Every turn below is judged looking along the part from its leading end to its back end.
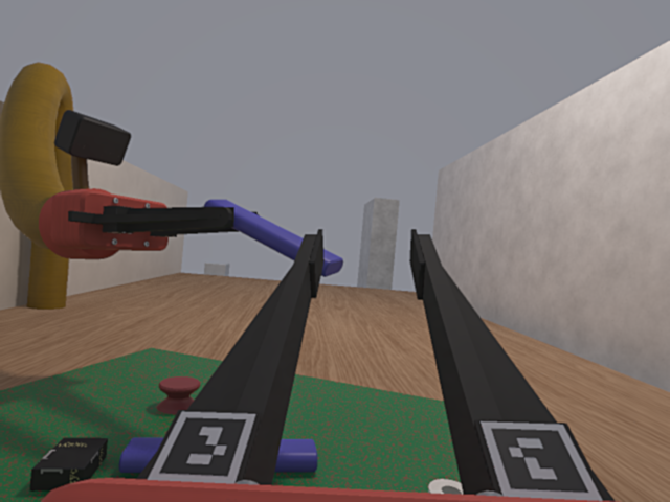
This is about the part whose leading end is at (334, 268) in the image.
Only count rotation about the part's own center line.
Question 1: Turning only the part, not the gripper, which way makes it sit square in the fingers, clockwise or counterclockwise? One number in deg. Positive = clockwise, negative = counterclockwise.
9.1
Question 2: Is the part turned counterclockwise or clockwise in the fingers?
counterclockwise
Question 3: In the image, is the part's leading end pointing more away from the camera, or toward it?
toward
